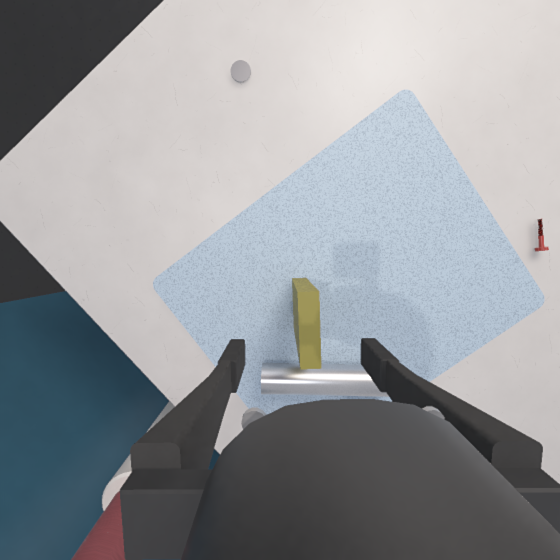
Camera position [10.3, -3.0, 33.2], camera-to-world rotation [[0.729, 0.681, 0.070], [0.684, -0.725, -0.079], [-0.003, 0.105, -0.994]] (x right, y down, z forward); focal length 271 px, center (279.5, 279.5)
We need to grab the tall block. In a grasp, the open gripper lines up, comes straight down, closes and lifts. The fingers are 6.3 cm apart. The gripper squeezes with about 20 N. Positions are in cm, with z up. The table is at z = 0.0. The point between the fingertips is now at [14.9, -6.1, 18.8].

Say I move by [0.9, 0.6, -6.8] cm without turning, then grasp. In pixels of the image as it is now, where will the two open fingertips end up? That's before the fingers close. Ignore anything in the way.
[269, 322] and [348, 322]

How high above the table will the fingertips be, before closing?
12.0 cm

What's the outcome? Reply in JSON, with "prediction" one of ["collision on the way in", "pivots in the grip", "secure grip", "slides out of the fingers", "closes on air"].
{"prediction": "closes on air"}
